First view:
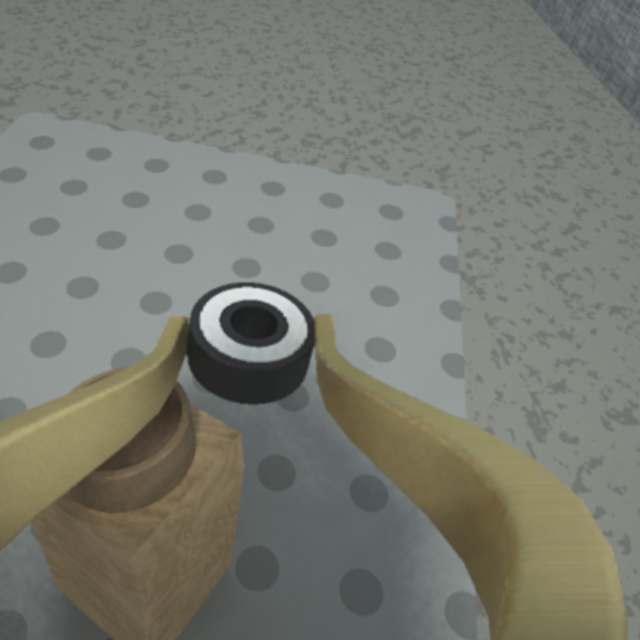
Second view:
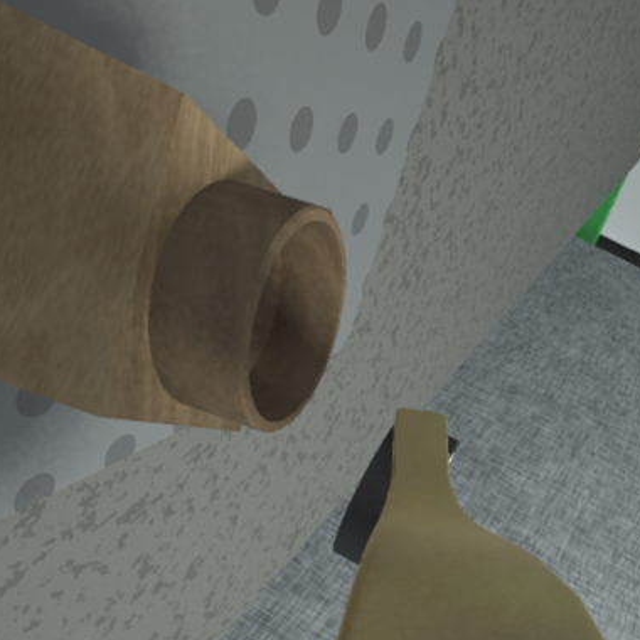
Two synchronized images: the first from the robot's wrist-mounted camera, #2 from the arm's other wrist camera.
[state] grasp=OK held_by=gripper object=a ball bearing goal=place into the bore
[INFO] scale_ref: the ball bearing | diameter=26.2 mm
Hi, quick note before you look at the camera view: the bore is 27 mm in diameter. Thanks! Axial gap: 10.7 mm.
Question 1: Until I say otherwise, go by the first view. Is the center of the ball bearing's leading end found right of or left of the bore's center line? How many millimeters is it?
29.1 mm right

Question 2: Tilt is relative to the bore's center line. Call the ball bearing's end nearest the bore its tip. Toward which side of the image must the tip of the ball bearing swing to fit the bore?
Right

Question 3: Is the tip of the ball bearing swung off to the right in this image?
No.
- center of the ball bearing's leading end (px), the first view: [248, 356]
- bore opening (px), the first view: [119, 417]
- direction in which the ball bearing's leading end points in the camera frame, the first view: [-0.16, 0.78, 0.60]
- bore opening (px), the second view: [300, 326]
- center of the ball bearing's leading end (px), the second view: [370, 483]
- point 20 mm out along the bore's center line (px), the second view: [438, 371]
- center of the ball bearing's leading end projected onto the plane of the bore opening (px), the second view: [312, 462]
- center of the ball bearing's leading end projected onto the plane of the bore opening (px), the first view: [251, 389]
